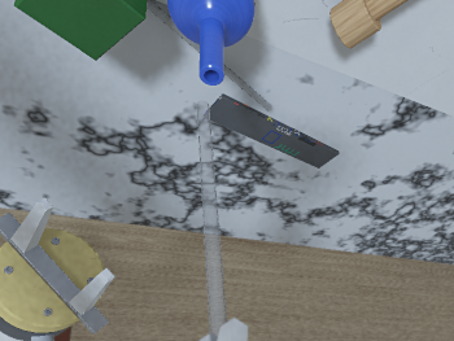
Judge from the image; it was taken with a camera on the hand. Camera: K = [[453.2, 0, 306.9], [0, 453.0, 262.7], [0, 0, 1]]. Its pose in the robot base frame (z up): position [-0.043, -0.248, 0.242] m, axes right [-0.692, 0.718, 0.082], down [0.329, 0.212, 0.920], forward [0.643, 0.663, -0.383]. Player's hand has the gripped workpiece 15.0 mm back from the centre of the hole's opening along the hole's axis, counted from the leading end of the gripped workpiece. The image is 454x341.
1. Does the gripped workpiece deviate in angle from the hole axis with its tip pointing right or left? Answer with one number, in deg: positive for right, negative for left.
-3
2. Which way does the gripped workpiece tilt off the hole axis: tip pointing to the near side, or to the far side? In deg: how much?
Far side, 7°
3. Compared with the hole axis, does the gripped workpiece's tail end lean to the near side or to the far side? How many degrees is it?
Near side, 7°
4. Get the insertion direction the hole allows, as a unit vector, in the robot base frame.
[0.08, 0.05, -1.00]
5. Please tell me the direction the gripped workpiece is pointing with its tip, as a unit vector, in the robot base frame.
[0.20, 0.07, -0.98]
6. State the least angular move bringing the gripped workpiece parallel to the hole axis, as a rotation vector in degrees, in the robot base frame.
[-1, 7, 0]
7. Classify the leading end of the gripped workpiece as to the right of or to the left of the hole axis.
Left
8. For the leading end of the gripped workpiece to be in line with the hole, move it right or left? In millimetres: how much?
Right, 3.3 mm
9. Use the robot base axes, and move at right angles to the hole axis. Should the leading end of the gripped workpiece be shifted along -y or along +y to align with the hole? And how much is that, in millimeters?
+y, 1.8 mm
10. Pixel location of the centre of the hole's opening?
(211, 76)
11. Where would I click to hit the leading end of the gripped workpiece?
(202, 105)
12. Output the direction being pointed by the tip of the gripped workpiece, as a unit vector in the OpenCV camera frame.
[-0.17, -0.82, 0.55]
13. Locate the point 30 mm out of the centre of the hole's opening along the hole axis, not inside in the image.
(211, 131)
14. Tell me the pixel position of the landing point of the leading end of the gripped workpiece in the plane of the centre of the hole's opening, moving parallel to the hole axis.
(203, 79)
